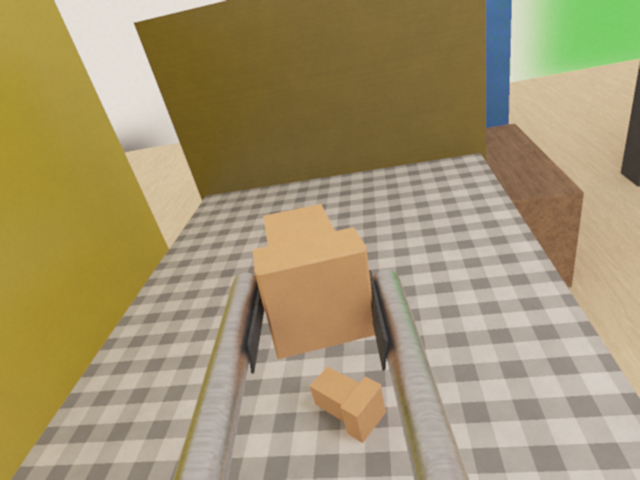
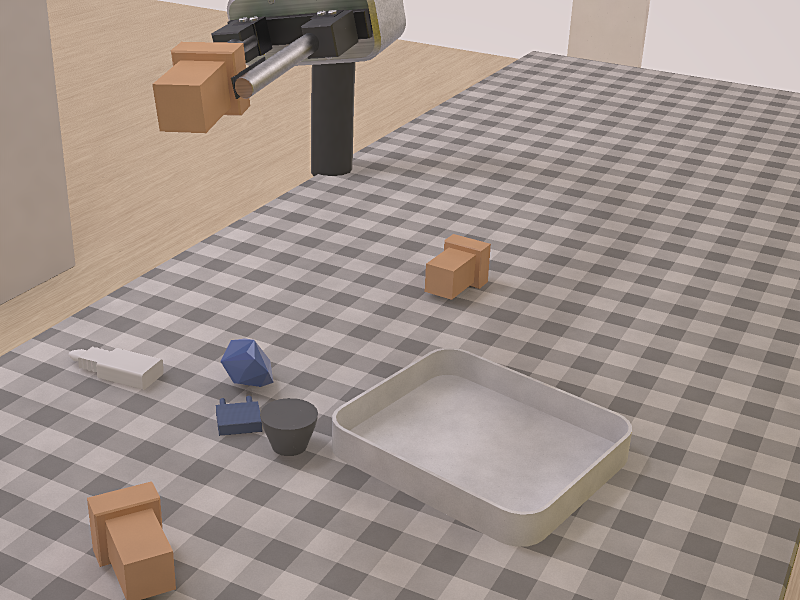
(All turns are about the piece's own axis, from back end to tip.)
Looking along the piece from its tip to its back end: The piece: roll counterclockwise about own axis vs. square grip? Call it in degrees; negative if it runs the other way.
-8.0
